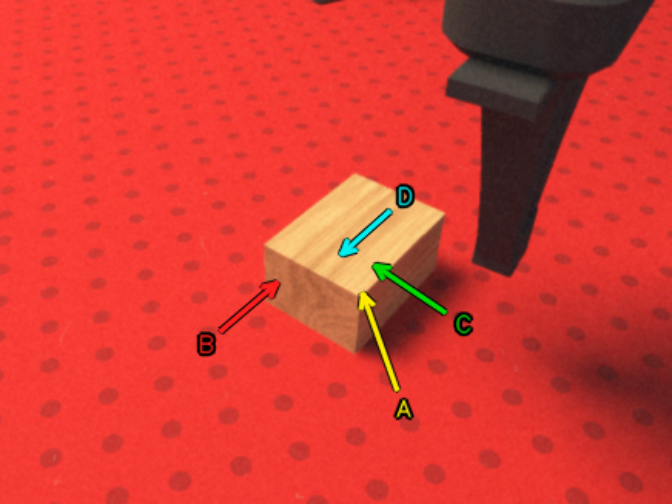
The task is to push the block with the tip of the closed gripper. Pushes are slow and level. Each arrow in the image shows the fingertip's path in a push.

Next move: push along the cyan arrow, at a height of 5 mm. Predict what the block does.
It slides, and turns counterclockwise by about 20° (seen from above).
